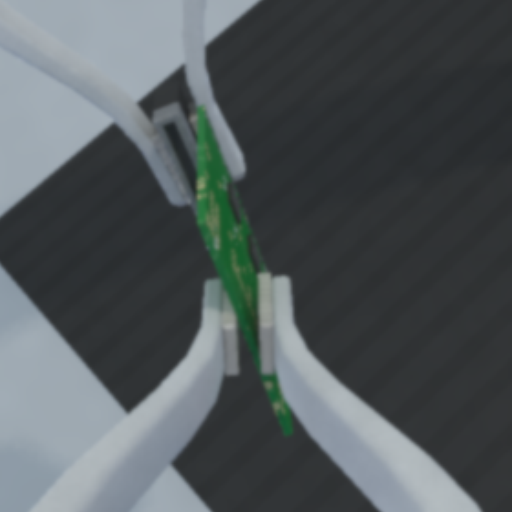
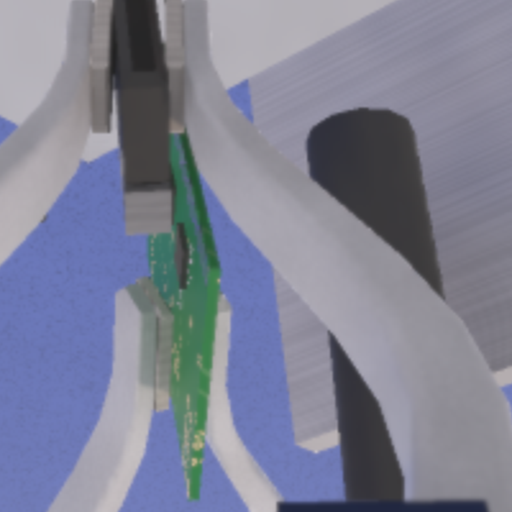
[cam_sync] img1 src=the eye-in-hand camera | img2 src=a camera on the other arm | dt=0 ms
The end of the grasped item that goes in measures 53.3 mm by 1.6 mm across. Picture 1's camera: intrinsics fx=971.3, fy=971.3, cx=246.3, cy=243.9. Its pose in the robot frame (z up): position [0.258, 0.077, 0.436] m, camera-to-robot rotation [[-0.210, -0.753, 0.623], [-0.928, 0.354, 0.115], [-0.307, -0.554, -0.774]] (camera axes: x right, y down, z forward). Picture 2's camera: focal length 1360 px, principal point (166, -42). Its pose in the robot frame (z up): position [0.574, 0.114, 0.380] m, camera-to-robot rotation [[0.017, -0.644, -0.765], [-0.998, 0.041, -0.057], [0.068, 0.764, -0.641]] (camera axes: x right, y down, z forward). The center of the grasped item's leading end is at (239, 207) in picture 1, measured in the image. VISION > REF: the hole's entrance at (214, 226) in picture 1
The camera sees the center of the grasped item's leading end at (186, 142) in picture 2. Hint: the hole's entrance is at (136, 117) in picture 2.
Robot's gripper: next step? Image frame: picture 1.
Swing the grasped item's rear end 6 degrees nearer to the camera, pivoting on its leading end. Turn it 3 degrees anticlockwise, as seen from its rear end. Shift the grasped item 6 mm to the left and 5 mm further from the camera. Then slide it straight in.
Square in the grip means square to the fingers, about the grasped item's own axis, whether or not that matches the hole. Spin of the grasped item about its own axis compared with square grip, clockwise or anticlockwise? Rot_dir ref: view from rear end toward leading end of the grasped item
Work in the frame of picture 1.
Anticlockwise
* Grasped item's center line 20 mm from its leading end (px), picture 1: (243, 256)
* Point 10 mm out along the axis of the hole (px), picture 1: (216, 246)
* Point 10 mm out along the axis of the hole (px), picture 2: (137, 173)
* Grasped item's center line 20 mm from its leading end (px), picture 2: (179, 244)
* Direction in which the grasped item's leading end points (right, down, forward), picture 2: [0.05, -0.86, -0.51]
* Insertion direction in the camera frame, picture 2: [-0.01, -0.90, -0.43]
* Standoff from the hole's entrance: 3 mm
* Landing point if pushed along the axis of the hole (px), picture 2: (186, 128)
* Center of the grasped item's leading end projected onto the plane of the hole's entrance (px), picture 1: (238, 202)
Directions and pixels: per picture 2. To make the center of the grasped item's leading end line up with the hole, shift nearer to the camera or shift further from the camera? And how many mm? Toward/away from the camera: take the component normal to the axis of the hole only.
3 mm further
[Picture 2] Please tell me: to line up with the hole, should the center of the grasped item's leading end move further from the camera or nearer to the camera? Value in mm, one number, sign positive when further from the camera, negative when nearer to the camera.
3
